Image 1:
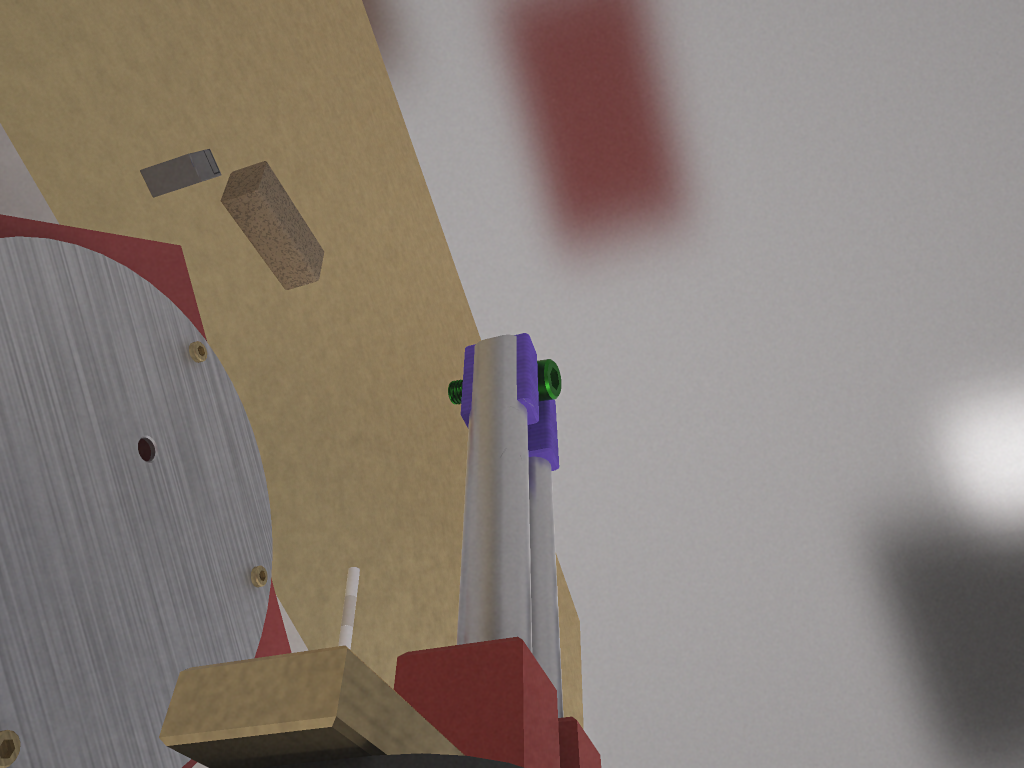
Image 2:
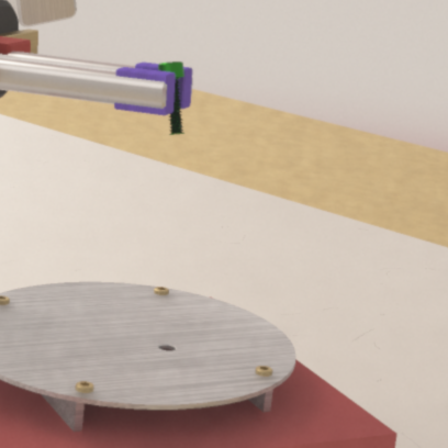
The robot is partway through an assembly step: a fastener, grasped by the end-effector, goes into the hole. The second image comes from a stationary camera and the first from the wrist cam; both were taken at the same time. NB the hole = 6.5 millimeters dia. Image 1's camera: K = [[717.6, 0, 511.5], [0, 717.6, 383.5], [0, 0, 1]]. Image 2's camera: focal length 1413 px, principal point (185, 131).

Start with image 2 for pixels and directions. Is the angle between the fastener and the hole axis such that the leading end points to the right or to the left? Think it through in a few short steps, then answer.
Leading end at (177, 134)
20 mm back along its center line: (172, 80)
If it were straight, that would be at (182, 80)
The difference has a component of 10.3 px to the left
At about 2.74 px/mm, that's 10.3 / 2.74 = 3.8 mm
Its rear end leans asin(3.8 / 20) = 11° that way, so its leading end points to the right
Answer: Right
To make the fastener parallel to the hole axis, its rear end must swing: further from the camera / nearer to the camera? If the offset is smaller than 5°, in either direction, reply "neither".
Nearer
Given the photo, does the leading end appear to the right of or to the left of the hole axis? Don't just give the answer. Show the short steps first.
Leading end at (177, 134), hole at (167, 347)
Gap along the axis ≈ 83.5 mm
Pushed straight in, it lands at (156, 349)
Its miss has a component of 10.7 px to the left
Scale that way ≈ 2.63 px/mm
Offset = 10.7 / 2.63 = 4.1 mm
Answer: Left
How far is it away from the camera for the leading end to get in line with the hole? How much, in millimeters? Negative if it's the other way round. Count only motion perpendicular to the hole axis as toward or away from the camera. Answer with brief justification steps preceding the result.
Image 2: leading end at (177, 134), hole at (167, 347)
Image 1: leading end at (453, 392), hole at (148, 449)
Let g be the gap along the axis, d the offset away from image 2's camera, and s the offset to the right in image 2
s ≈ -4.0 mm
In image 2 it looks 77.1 mm out along the axis: 0.94 g + 0.35 d = 77.1
In image 1 it looks 66.7 mm out along the axis: 0.79 g - 0.55 d + 0.27 s = 66.7
Solving: g = 83.3 mm, d = -3.5 mm
Answer: 3.5
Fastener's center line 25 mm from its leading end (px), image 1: (548, 379)
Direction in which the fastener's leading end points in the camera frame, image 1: [-0.90, 0.13, 0.42]
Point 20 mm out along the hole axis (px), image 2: (172, 297)
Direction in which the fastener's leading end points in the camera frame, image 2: [0.09, 1.00, 0.01]
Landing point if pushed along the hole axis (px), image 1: (155, 466)
